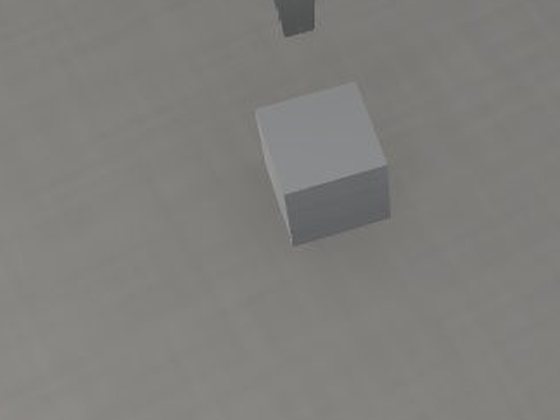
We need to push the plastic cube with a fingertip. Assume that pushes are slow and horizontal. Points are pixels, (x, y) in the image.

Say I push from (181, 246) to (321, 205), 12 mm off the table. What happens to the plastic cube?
It slides, and turns counterclockwise by about 30° (seen from above).
